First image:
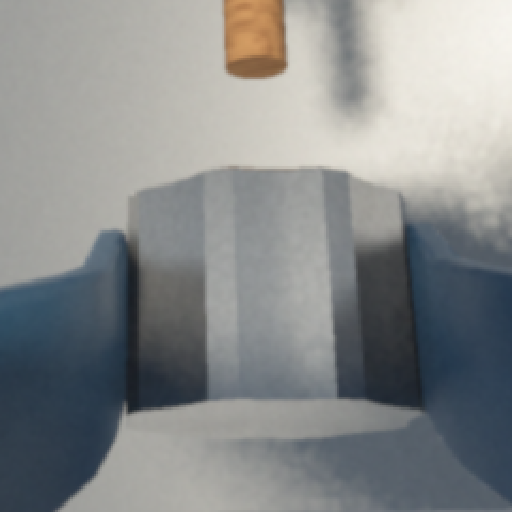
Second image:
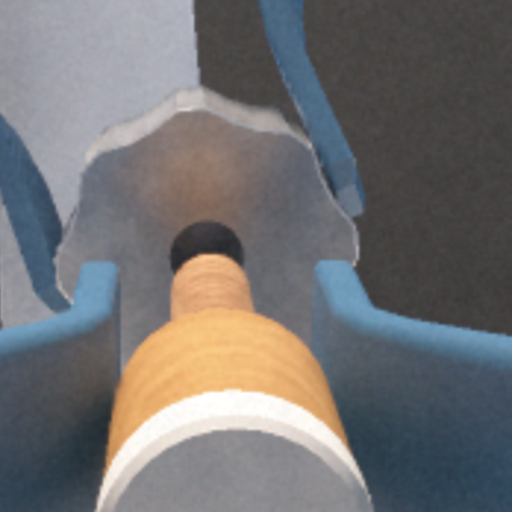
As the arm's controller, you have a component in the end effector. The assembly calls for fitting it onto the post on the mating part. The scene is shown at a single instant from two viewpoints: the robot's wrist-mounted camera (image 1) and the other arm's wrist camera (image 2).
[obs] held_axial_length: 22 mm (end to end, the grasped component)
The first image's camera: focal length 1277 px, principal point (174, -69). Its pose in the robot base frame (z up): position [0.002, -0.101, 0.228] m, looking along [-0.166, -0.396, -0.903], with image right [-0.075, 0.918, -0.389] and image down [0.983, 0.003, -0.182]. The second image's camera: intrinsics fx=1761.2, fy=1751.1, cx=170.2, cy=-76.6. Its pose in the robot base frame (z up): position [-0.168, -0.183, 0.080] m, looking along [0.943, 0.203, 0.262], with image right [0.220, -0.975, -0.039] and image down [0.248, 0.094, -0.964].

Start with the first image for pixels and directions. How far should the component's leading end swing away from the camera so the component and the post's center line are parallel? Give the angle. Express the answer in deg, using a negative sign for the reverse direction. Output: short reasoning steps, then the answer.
If it were straight, the component would be seen about 74° from end-on
It's seen about 74° from end-on
Its tail end leans 74 - 74 = 0°
Final answer: 0

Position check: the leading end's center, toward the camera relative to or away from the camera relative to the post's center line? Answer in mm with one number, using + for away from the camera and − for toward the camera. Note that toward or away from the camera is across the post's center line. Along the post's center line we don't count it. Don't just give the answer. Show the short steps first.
The first image: leading end at (262, 207), post at (256, 67)
The second image: leading end at (206, 257), post at (210, 293)
Let g be the gap along the axis, d the offset away from the first image's camera, and s the offset to the right in the first image
s ≈ 0.0 mm
In the first image it looks 15.2 mm out along the axis: 0.93 g + 0.38 d = 15.2
In the second image it looks 3.5 mm out along the axis: 0.21 g - 0.94 d - 0.28 s = 3.5
Solving: g = 16.4 mm, d = -0.1 mm
Final answer: -0.1

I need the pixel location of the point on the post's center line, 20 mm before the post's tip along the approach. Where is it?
(263, 240)

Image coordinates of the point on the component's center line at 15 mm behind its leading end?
(268, 350)

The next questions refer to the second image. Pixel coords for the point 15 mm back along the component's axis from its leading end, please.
(204, 231)

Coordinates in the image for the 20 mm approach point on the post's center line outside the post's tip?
(206, 252)

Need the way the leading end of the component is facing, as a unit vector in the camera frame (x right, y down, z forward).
[0.00, 0.00, -1.00]

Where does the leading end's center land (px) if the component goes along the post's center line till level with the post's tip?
(210, 292)

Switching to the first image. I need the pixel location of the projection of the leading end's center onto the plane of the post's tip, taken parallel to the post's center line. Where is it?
(256, 67)
